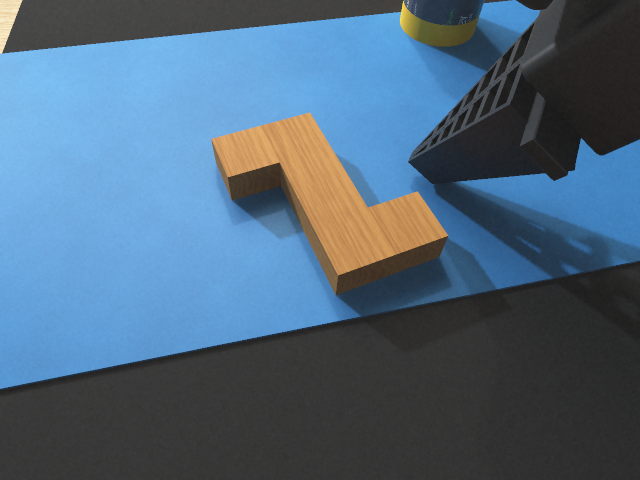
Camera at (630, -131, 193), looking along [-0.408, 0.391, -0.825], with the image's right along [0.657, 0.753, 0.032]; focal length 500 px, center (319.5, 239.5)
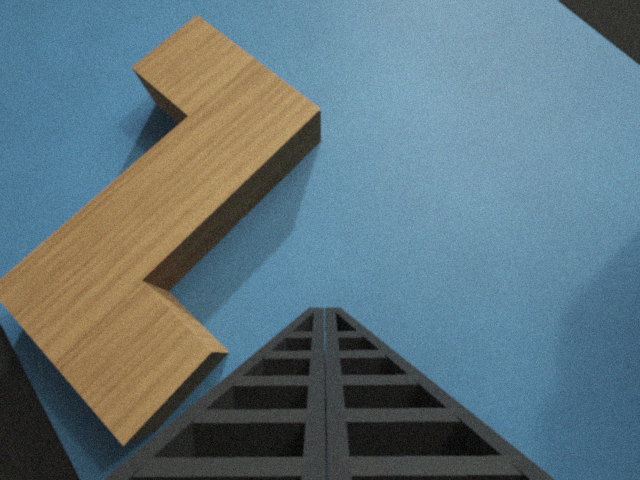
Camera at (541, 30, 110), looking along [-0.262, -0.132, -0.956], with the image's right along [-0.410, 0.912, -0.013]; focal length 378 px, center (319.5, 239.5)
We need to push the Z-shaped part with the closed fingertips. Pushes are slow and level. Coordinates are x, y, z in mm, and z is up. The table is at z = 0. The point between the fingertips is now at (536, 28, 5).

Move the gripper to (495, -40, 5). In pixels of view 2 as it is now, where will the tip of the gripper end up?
(186, 126)

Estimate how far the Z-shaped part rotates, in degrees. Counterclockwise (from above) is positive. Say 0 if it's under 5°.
32

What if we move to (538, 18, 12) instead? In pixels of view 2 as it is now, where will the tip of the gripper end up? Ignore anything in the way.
(287, 327)

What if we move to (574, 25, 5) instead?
(251, 479)
